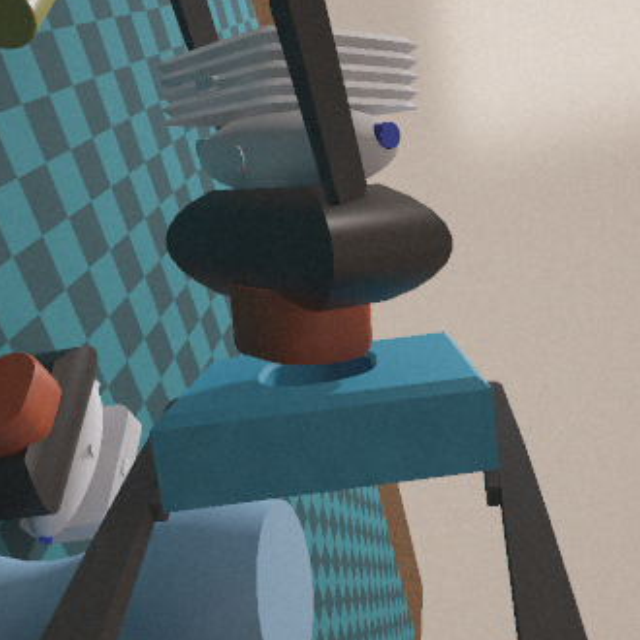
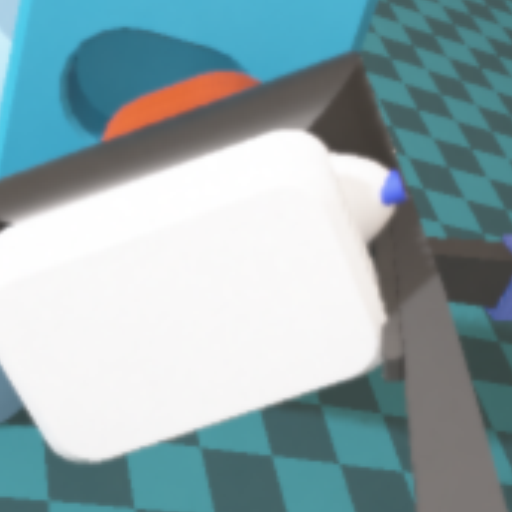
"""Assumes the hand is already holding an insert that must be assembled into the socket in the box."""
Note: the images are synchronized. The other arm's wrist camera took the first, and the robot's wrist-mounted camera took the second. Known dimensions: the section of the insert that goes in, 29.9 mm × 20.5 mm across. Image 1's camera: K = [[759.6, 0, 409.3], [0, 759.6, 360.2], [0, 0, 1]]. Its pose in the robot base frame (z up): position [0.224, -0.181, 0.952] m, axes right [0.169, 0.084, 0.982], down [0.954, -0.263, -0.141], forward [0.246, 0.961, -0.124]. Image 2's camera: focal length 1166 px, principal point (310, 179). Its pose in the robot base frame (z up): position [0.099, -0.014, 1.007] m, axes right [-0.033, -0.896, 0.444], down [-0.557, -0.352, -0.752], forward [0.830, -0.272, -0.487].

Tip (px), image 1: (302, 349)
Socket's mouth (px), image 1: (318, 366)
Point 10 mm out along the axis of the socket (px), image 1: (311, 316)
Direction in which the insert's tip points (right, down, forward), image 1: [0.04, 0.97, 0.23]
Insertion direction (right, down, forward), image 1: [0.11, 0.97, 0.20]
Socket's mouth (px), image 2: (161, 103)
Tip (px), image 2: (196, 140)
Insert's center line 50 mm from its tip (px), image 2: (185, 317)
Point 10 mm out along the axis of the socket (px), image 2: (154, 133)
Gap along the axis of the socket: 5 mm
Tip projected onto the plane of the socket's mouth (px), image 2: (199, 125)
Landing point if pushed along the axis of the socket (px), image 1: (306, 374)
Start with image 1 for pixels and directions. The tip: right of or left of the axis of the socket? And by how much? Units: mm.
Left, 3 mm
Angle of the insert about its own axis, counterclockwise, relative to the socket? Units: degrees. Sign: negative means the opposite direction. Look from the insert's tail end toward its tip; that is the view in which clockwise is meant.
37
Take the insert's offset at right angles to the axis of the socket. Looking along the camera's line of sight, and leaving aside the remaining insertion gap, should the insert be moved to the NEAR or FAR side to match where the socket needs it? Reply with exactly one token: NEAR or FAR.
FAR
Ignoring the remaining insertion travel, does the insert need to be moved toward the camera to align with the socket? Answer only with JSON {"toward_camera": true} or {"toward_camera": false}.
{"toward_camera": false}
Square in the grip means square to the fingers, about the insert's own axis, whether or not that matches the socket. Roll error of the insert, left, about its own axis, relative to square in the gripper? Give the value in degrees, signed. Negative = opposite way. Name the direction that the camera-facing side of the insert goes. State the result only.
-17
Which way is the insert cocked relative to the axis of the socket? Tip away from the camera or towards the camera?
Away
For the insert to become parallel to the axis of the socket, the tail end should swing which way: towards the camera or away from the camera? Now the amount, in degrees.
Away, 3°
